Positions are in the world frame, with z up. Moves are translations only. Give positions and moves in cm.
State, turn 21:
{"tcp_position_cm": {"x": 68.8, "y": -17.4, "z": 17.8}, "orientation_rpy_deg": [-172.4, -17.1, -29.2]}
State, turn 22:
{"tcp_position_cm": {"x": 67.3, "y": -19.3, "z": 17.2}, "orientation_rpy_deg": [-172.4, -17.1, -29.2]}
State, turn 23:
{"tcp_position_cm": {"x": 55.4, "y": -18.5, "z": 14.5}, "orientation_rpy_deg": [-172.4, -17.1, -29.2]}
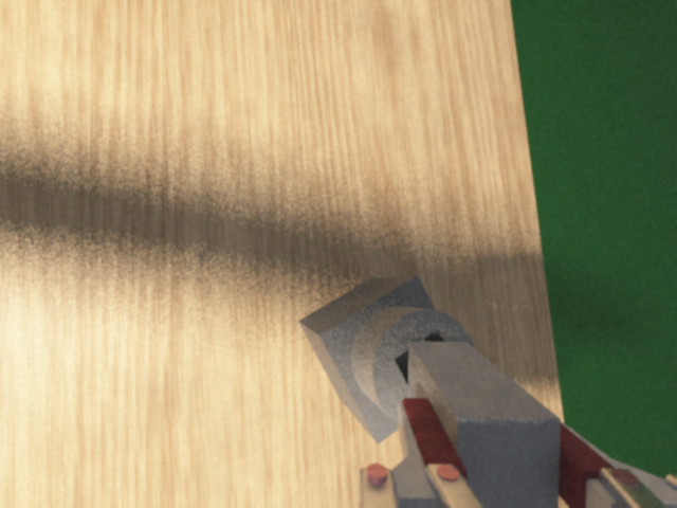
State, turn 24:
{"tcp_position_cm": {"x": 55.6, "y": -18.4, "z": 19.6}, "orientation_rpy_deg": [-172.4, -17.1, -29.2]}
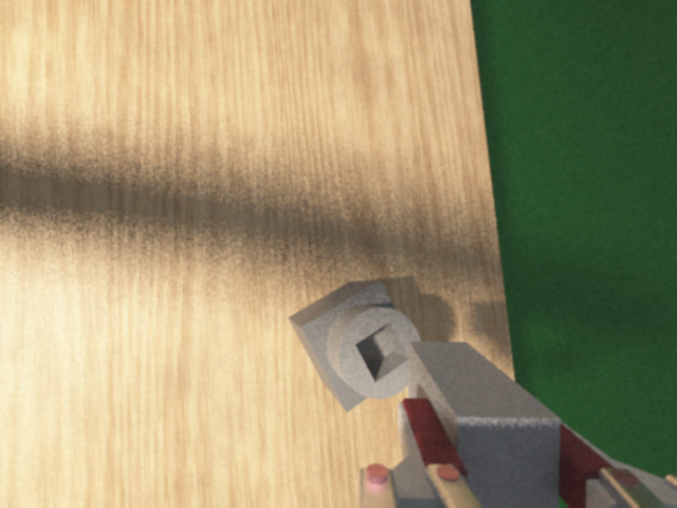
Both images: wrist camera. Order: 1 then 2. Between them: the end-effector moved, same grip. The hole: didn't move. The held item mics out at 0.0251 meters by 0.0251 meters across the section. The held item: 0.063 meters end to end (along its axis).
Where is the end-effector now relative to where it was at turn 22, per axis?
{"x": -11.7, "y": 0.9, "z": 2.4}
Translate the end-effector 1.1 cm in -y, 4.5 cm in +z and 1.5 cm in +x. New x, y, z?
{"x": 57.1, "y": -19.5, "z": 24.1}
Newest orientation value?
[-172.4, -17.1, -29.2]
